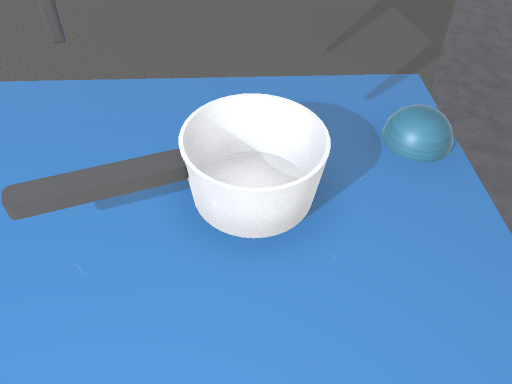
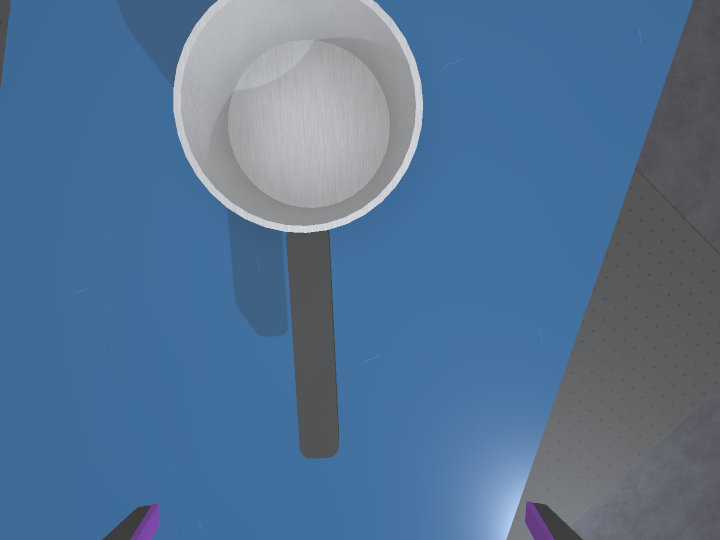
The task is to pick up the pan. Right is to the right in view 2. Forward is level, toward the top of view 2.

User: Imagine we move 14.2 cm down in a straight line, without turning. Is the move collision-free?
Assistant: Yes.
